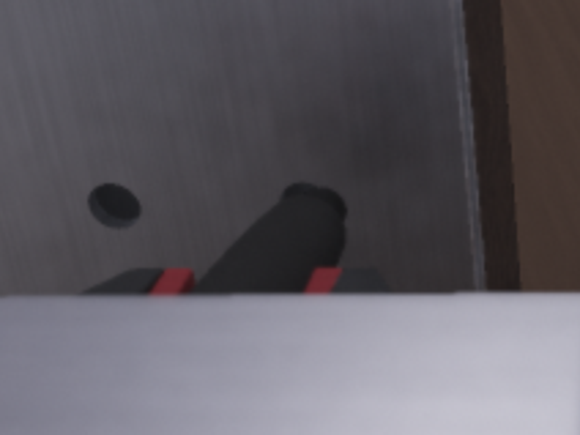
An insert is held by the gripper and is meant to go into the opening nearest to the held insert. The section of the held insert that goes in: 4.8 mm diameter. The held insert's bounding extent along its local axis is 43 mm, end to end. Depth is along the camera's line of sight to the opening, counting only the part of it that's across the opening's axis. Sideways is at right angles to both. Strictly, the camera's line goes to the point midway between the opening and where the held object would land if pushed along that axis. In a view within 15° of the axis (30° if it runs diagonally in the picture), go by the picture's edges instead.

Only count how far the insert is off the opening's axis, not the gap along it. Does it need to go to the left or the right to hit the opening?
left
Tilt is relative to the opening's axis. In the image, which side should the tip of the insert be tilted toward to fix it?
Left
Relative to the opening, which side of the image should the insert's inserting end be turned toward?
Left
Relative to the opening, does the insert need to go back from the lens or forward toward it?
Back from the lens, 4.4 mm.
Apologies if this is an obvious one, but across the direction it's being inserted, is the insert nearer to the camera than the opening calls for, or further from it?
nearer
